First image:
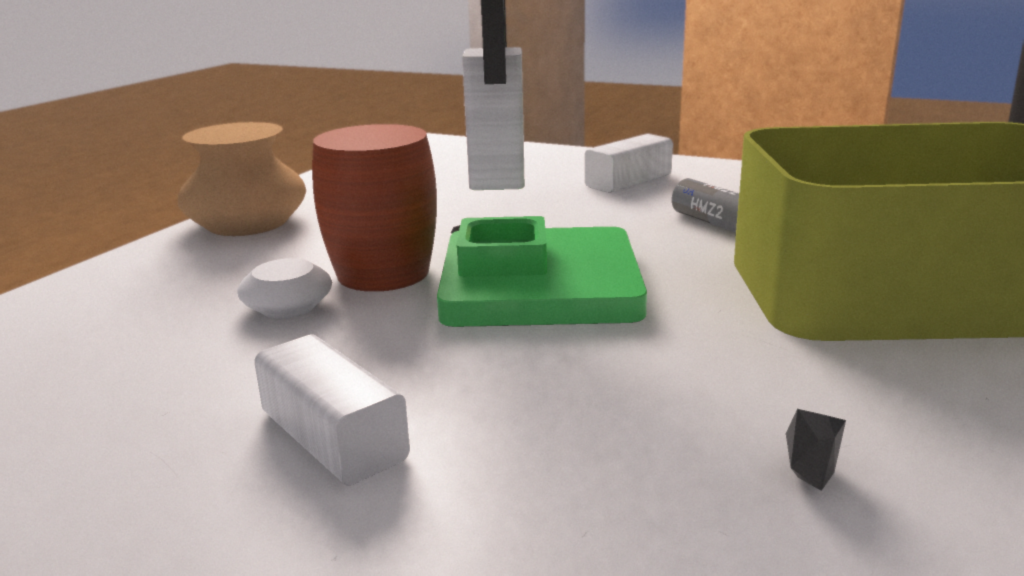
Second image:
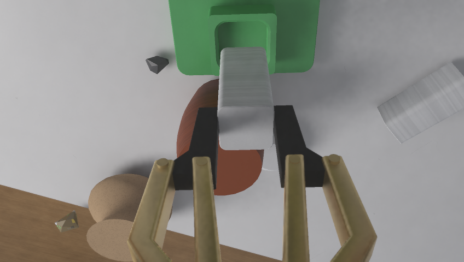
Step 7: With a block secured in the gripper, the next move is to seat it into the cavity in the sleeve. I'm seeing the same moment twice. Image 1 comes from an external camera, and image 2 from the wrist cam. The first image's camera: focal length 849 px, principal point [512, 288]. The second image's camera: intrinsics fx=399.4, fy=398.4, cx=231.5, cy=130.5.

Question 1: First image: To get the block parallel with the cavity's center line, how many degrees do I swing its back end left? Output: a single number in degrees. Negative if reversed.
0
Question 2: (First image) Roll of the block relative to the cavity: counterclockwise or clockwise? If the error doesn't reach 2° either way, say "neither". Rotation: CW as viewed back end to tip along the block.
neither
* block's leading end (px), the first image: [497, 182]
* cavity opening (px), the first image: [502, 230]
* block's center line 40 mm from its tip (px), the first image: [494, 94]
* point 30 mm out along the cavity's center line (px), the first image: [500, 168]
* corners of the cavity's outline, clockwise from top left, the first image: [471, 220], [534, 219], [535, 240], [468, 242]
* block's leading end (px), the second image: [243, 67]
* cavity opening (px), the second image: [242, 46]
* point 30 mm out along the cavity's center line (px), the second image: [243, 70]
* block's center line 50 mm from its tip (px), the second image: [245, 118]
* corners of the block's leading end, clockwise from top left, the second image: [220, 47], [266, 46], [265, 85], [222, 86]
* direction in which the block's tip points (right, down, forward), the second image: [0.00, -0.61, 0.79]
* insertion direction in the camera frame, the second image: [0.01, -0.61, 0.79]
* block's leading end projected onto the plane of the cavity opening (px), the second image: [242, 48]
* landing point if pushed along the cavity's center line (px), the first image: [499, 230]
